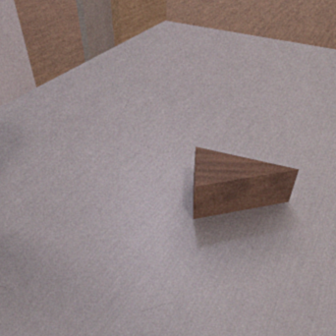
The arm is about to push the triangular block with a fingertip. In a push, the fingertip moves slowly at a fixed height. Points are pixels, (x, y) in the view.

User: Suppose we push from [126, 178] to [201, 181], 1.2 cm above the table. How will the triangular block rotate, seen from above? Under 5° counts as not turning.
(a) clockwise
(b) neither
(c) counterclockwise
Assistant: b
